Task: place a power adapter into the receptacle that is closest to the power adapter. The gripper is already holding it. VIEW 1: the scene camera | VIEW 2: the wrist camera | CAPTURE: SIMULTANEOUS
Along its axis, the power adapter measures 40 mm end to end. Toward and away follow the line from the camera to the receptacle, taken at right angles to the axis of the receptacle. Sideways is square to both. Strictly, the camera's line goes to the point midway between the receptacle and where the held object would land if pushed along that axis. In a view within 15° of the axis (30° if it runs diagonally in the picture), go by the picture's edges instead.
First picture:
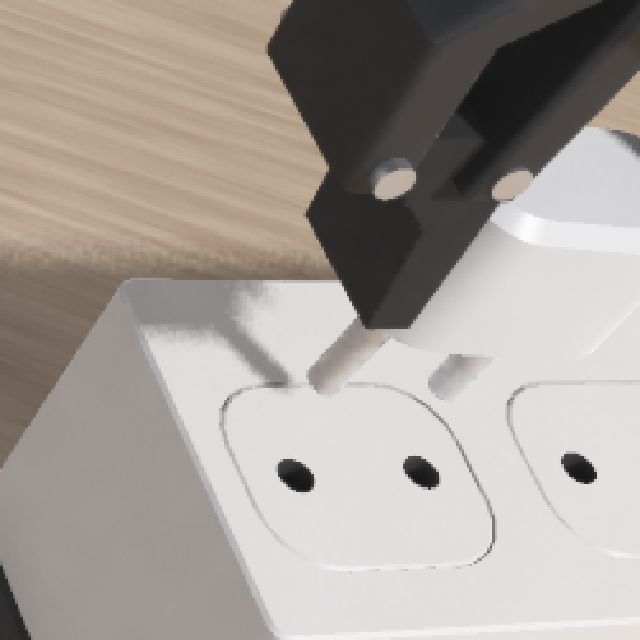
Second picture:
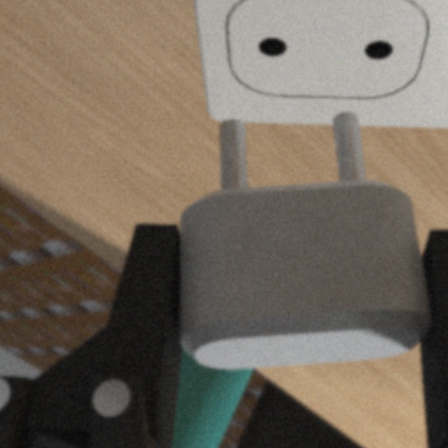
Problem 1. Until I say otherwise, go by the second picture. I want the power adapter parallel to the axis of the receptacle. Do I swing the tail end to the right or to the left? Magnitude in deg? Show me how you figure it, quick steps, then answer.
Tip at [288, 120]
30 mm back along its center line: [302, 287]
If it were straight, that would be at [283, 284]
The difference has a component of 19.4 px to the right
At about 6.73 px/mm, that's 19.4 / 6.73 = 2.9 mm
Its tail end leans asin(2.9 / 30) = 6° that way, so its tip points to the left
Answer: 6° left
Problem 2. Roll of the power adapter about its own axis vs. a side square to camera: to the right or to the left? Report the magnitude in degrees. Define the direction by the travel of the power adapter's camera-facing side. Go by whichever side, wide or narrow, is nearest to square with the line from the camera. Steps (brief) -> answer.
Across its tip, its midline runs from [219, 124] to [357, 116]
Square to the camera, that would run from [219, 126] to [357, 114]
So it's rolled about 2° to the right
Answer: 2° right
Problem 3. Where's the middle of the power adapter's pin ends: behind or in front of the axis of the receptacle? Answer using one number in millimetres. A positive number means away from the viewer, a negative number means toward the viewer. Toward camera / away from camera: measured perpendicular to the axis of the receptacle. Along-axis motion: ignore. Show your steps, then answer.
The second picture: tip at [288, 120], receptacle at [325, 48]
The first picture: tip at [381, 387], receptacle at [359, 474]
Let g be the gap along the axis, d the offset away from the second picture's camera, and s the offset to the right in the second picture
s ≈ -6.2 mm
In the second picture it looks 11.8 mm out along the axis: 0.75 g + 0.66 d + 0.02 s = 11.8
In the first picture it looks 9.6 mm out along the axis: 0.76 g - 0.39 d + 0.52 s = 9.6
Solving: g = 16.5 mm, d = -0.7 mm
Answer: -0.7
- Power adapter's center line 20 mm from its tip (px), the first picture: [481, 283]
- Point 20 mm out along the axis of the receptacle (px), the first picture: [439, 371]
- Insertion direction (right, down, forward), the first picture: [-0.39, 0.63, 0.67]
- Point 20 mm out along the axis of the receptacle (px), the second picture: [325, 140]
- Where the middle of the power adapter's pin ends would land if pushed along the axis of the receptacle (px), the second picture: [290, 46]
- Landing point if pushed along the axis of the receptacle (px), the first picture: [316, 472]
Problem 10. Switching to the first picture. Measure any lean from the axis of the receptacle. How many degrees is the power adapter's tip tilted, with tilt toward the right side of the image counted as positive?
-5°
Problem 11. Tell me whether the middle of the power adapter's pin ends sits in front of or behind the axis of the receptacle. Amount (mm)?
4.6 mm in front
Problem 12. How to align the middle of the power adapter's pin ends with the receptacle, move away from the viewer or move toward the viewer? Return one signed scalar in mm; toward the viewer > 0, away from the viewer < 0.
-4.6
